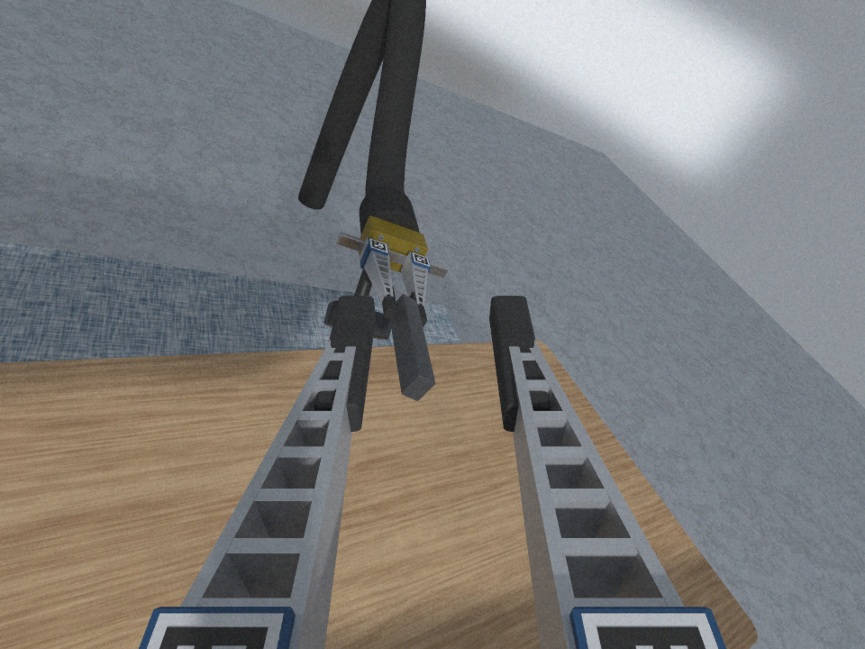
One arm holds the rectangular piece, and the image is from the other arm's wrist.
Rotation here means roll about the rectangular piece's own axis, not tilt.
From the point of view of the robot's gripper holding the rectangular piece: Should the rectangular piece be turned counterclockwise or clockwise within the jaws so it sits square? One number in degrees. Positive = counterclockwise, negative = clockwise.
-14

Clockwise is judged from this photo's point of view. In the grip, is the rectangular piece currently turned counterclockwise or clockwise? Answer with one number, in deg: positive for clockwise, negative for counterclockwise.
14
